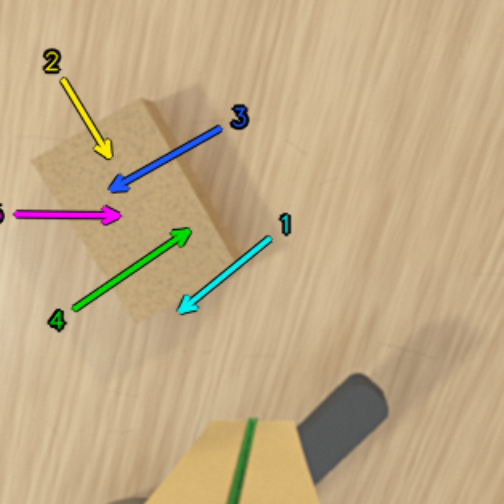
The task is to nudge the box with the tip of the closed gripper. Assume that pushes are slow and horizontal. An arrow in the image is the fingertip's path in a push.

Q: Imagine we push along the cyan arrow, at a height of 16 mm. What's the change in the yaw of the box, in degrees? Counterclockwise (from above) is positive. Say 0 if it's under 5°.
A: -36
